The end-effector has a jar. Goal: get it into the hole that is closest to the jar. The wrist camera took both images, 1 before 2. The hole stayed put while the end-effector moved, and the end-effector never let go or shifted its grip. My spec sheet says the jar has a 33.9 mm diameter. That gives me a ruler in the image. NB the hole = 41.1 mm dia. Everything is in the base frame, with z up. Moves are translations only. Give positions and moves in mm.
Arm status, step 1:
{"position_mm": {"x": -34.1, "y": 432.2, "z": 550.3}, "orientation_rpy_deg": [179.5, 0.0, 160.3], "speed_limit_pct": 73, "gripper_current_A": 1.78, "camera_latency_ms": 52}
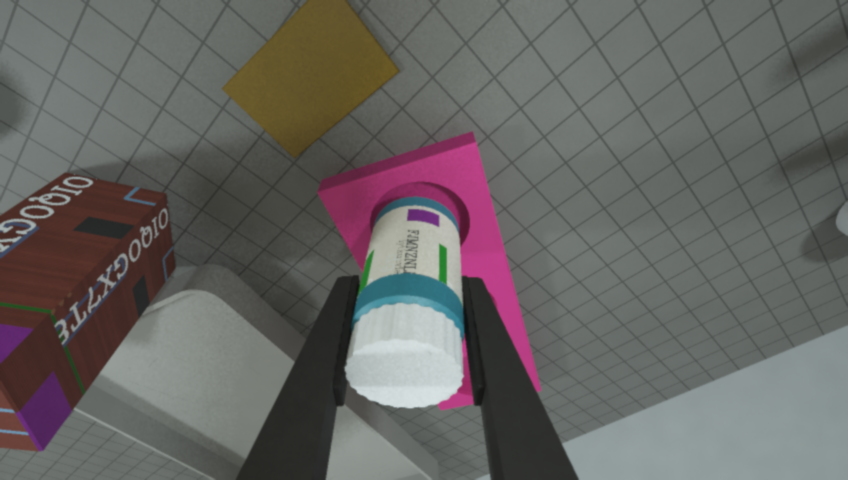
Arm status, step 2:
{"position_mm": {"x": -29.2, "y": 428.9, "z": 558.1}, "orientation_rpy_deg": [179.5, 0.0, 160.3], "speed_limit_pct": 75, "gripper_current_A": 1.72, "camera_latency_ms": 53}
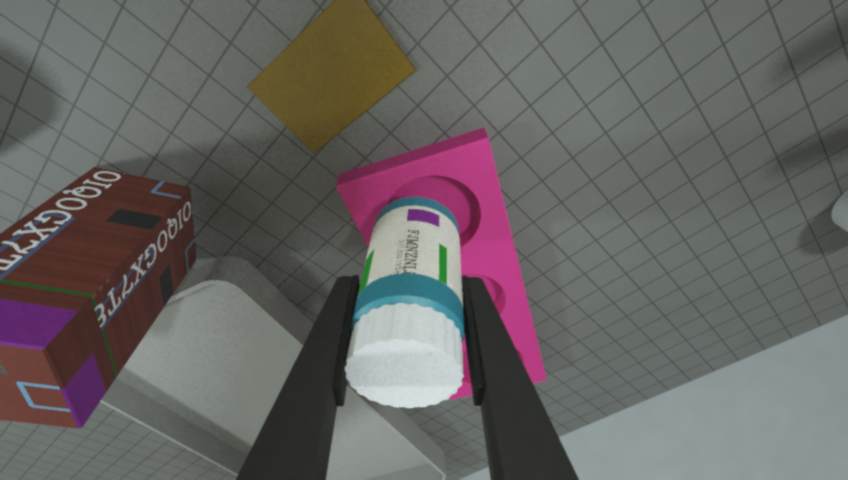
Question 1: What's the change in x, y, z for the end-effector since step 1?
{"x": 4.9, "y": -3.3, "z": 7.8}

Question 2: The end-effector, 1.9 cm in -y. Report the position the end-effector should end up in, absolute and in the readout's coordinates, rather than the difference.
{"x": -29.2, "y": 409.9, "z": 558.1}
